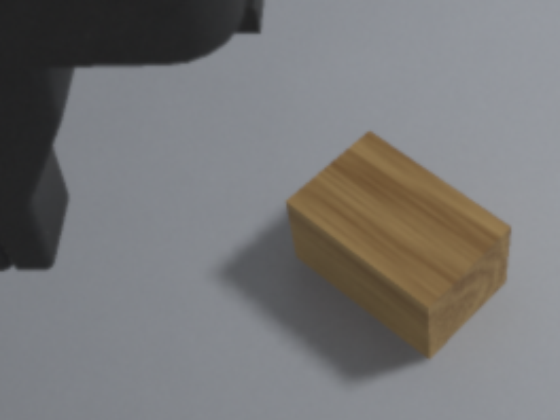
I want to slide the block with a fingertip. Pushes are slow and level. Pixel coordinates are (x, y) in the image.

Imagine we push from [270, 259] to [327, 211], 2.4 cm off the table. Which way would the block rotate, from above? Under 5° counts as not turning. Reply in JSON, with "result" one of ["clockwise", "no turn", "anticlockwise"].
{"result": "clockwise"}
